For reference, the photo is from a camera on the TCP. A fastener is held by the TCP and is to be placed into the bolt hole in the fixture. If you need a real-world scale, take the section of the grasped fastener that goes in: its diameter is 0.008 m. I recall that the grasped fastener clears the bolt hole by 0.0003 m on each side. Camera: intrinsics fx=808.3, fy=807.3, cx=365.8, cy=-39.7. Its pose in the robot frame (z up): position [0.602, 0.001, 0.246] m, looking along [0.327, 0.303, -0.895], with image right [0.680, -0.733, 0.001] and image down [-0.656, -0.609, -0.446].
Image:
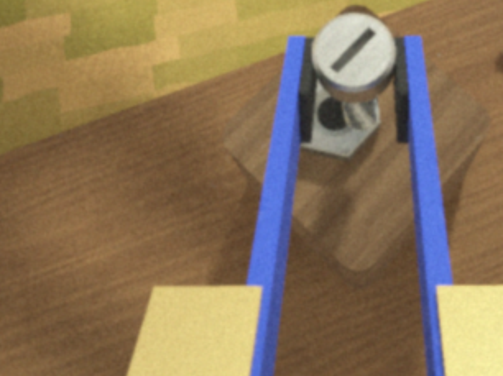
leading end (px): x=361, y=114
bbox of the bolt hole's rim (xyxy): [316, 93, 352, 128]
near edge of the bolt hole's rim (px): x=335, y=128
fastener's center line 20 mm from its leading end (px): x=358, y=87
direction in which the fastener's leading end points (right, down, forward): [0.03, 0.45, 0.89]
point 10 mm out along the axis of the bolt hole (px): x=332, y=98
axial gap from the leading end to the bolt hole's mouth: 8.1 mm
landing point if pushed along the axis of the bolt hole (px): x=361, y=124
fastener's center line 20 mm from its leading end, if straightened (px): x=361, y=87
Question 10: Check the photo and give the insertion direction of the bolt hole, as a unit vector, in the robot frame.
[0.00, 0.00, -1.00]
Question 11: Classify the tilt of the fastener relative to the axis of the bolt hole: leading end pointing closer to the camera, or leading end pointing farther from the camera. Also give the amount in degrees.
0°
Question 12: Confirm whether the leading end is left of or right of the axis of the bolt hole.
right
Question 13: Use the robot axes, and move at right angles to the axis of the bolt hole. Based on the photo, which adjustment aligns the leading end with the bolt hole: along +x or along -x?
-x
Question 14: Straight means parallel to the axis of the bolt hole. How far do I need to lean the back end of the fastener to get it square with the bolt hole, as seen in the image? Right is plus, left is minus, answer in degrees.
2°
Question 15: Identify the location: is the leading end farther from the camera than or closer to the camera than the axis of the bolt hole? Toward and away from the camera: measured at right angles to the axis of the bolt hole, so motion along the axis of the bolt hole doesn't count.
closer
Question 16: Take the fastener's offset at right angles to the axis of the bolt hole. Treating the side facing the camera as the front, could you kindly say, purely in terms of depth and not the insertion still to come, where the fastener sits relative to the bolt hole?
In front of it
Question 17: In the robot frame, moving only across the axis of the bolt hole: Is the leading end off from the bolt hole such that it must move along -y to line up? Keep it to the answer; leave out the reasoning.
no
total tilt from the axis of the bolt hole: 2°
